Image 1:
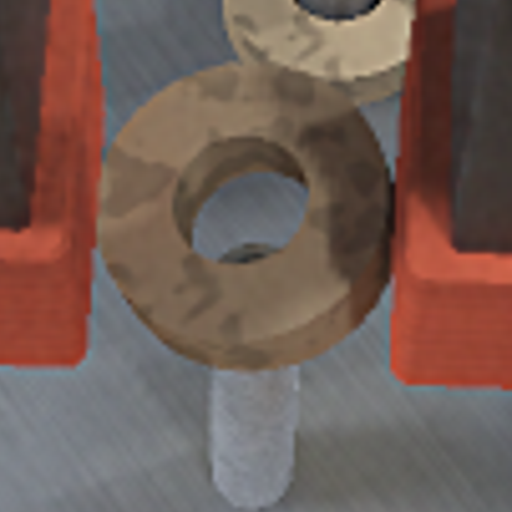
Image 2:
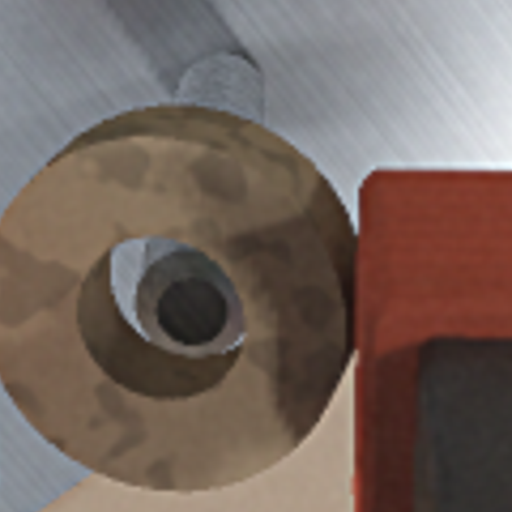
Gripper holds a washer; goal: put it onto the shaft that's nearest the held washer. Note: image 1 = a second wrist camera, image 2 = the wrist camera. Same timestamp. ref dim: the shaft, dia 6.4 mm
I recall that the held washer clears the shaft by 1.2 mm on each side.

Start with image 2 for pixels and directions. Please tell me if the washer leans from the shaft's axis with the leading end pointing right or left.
right
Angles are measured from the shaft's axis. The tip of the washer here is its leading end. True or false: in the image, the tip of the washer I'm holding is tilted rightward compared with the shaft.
True
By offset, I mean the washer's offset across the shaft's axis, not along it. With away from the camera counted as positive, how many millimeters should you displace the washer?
2.5 mm
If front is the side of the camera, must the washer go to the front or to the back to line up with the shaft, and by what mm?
To the back, 2.5 mm.
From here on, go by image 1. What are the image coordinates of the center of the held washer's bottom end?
(258, 234)
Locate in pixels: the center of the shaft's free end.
(256, 281)
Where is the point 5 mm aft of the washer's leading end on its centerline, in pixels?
(243, 206)
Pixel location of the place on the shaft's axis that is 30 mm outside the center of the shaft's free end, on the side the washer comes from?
(260, 98)
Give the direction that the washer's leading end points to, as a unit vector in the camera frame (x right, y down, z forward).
[0.16, 0.39, 0.91]
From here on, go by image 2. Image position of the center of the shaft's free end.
(192, 312)
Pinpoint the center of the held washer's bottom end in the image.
(190, 278)
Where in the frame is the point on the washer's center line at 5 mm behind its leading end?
(166, 310)
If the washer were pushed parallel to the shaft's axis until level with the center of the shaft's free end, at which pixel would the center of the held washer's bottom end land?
(192, 266)
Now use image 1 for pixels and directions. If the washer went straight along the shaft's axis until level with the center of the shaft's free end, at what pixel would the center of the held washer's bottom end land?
(258, 245)
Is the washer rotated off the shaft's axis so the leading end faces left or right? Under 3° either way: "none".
right
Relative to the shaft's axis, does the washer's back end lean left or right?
left
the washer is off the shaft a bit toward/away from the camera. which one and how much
away, 2.6 mm
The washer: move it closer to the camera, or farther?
Closer
